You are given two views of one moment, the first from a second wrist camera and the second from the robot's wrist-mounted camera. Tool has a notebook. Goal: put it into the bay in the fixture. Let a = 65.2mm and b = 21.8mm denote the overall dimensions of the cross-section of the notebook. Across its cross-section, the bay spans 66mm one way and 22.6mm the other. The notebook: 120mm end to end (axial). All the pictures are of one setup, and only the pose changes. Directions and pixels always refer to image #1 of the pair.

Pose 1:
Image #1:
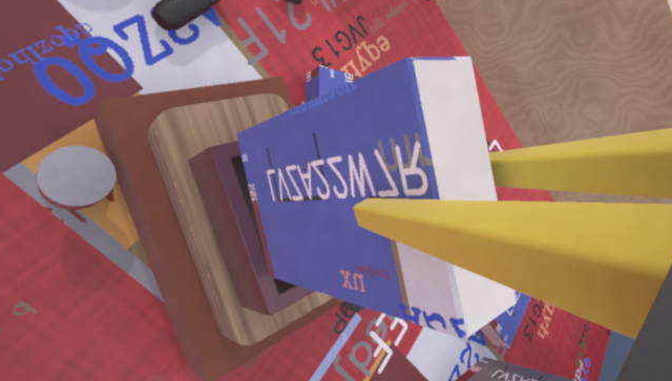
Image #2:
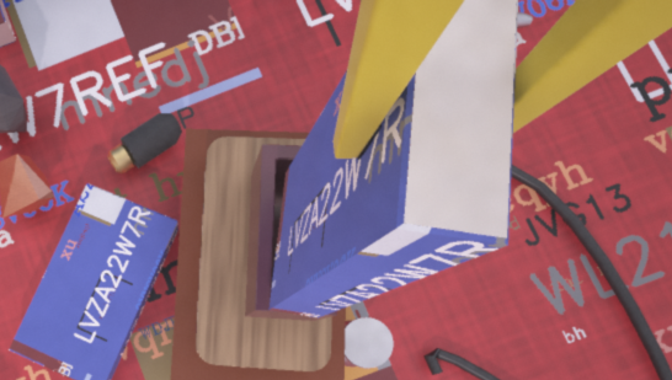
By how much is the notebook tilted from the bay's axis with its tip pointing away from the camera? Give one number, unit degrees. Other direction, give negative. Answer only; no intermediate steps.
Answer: 2
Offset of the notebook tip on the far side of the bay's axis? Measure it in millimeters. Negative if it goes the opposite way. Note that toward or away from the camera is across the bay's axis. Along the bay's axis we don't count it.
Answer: -2
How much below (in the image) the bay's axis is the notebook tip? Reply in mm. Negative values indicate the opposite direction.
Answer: -9
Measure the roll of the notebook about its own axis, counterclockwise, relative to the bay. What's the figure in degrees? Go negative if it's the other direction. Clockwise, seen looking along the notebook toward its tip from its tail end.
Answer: -5
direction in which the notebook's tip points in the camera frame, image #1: [-0.66, 0.07, 0.75]

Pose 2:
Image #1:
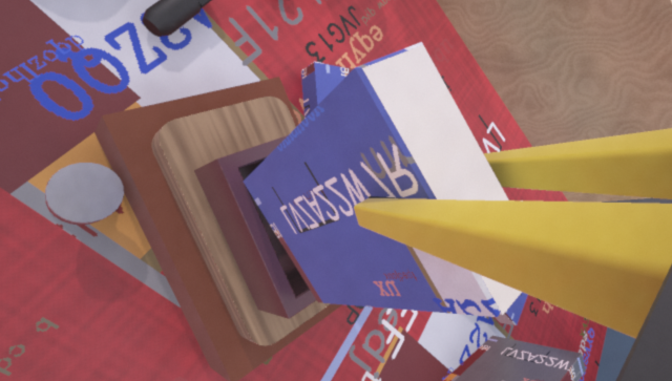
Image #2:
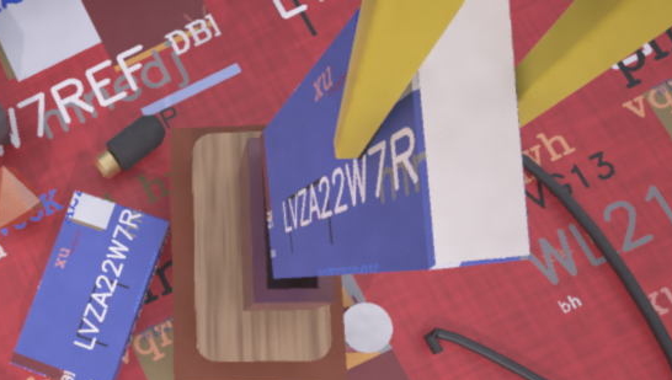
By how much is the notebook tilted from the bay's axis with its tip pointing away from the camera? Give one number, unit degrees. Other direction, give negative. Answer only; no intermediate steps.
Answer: 8
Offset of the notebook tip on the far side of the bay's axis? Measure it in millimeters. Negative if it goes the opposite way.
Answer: 3
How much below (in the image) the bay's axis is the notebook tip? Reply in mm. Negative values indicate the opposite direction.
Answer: 4
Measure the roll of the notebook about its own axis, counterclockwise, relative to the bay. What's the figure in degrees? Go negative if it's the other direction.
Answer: 5
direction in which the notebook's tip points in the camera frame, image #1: [-0.56, 0.23, 0.80]
